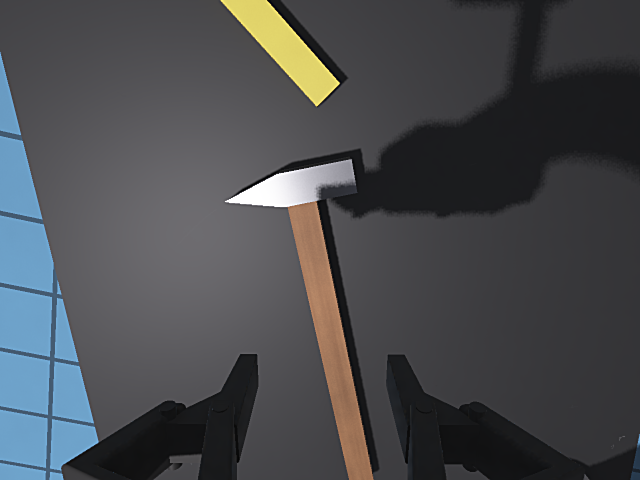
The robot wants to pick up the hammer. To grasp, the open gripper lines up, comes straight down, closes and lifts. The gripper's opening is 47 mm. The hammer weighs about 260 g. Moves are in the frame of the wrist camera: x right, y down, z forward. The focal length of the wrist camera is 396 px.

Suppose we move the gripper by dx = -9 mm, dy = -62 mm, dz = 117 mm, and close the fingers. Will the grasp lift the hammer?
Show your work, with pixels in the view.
Open fingertips: [272, 217] and [343, 217]
Their height above the table: 8 mm
Way in: clear.
The fingers overlap it by 8 mm from their tips.
Width at the pads: 21 mm
Once gripped, the pads press on it head-on.
Weight: about 260 g
Center of mass: [308, 215], 3 mm horizontally from the middle of where it's gripped
The pads can hold that.
Answer: Yes.

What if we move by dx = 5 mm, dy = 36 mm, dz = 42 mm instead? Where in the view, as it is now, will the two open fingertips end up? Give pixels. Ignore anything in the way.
[283, 416] and [383, 417]

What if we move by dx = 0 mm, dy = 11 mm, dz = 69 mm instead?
[278, 348] and [365, 348]

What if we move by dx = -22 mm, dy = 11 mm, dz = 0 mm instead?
[196, 399] and [325, 400]

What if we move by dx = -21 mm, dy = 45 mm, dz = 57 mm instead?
[234, 421] and [326, 422]

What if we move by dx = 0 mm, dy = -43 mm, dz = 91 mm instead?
[281, 248] and [361, 248]

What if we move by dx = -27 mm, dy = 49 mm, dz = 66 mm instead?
[226, 420] and [314, 421]

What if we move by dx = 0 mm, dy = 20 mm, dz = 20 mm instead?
[264, 403] and [377, 403]
